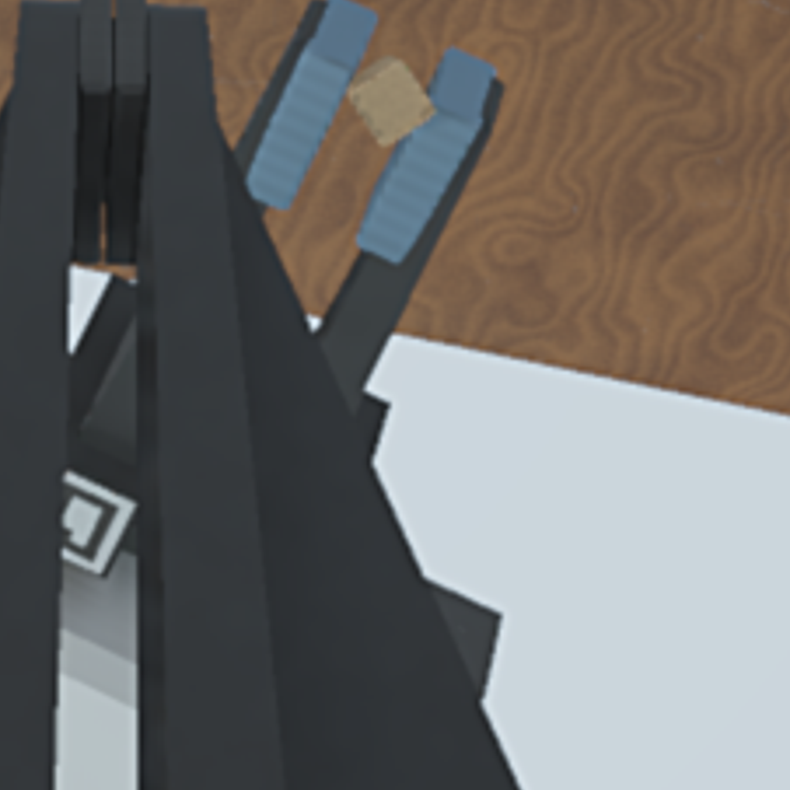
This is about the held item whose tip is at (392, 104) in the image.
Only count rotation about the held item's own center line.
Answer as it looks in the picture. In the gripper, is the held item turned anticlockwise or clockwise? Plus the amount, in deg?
clockwise, 31°

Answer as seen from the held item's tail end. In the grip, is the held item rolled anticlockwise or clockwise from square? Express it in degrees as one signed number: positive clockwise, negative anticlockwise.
-31

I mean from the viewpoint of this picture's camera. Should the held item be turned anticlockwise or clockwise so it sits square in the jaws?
anticlockwise
